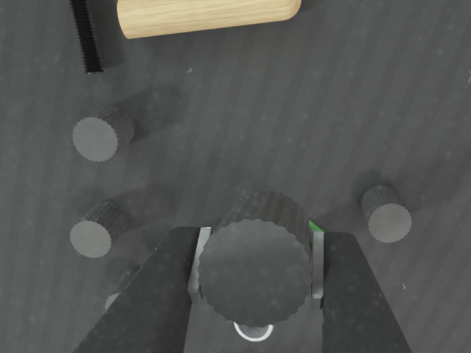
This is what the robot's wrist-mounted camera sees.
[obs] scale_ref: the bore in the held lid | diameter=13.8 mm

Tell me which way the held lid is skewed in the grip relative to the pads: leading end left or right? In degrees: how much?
0 deg
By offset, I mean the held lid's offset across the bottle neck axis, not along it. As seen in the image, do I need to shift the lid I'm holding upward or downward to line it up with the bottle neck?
downward
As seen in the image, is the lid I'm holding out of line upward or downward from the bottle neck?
upward
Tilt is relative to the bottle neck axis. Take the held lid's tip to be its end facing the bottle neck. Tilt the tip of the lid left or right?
Right
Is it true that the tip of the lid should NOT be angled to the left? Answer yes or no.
yes
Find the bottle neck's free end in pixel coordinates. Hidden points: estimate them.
(252,323)
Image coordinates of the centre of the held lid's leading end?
(267,234)
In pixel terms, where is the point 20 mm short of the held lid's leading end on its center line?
(257,266)
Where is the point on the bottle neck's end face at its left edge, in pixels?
(233,320)
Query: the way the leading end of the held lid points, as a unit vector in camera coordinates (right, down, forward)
[0.08, -0.26, 0.96]
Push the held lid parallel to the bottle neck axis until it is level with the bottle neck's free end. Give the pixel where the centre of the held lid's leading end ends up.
(304,196)
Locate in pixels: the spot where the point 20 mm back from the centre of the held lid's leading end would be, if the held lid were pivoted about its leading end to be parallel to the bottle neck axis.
(236,265)
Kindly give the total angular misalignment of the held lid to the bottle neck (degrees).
10 deg
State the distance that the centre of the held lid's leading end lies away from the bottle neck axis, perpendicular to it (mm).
45 mm
